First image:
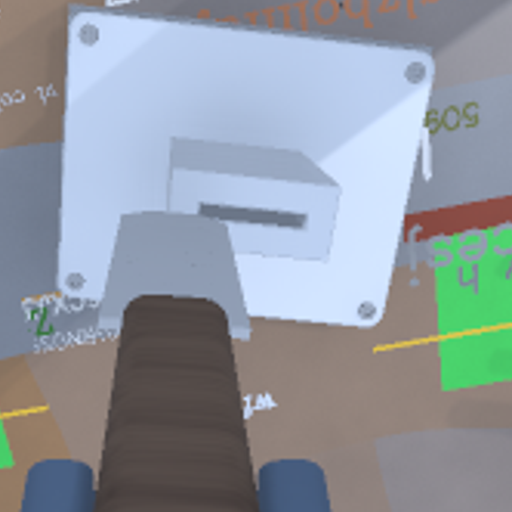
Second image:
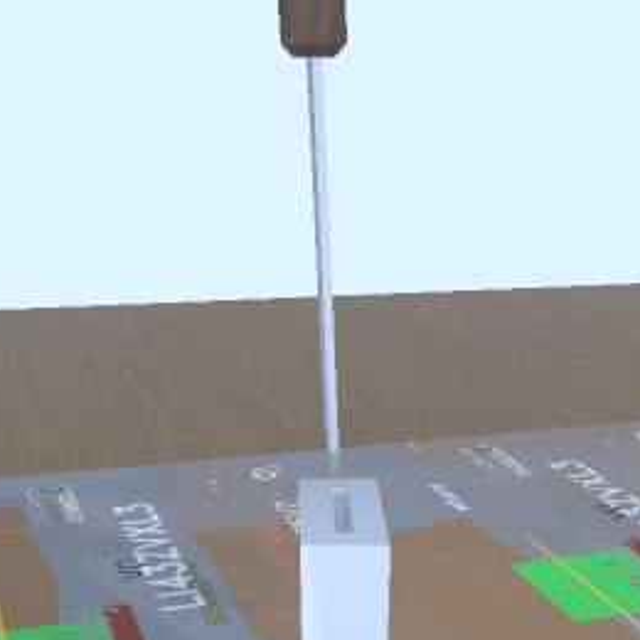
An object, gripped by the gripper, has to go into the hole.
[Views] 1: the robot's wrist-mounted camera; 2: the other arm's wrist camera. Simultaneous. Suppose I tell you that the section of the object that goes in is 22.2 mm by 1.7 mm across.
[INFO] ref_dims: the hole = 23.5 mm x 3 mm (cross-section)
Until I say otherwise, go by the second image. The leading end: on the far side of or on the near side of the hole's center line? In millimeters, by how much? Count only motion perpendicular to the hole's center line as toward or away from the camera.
far side, 17.4 mm
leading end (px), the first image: [173, 214]
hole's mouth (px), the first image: [252, 216]
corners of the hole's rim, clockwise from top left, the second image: [331, 489], [346, 489], [351, 532], [336, 532]
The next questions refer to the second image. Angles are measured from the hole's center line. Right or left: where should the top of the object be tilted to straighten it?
right
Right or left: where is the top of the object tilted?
left
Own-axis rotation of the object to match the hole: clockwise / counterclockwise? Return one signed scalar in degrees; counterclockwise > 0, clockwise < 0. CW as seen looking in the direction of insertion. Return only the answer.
-1
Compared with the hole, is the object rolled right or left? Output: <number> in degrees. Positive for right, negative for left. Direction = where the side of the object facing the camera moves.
+1
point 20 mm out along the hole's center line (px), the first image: [261, 235]
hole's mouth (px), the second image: [341, 509]
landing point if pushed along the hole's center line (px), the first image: [173, 213]
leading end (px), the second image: [332, 472]
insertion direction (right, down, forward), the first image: [-0.01, -0.43, 0.90]
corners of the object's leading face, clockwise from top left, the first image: [149, 210], [198, 214], [197, 218], [149, 214]
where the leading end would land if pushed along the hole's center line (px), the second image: [332, 480]
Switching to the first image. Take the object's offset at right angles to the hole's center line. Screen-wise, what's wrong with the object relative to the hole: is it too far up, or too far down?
It's too far up on the screen.
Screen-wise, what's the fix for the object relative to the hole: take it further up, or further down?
Take it further down on the screen.
